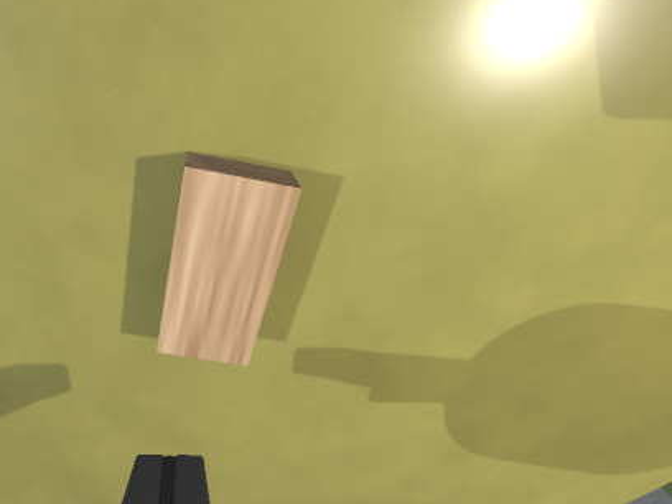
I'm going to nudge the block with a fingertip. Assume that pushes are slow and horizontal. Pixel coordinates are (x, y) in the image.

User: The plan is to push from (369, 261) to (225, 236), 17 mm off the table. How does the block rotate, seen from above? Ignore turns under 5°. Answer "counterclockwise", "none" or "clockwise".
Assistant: counterclockwise
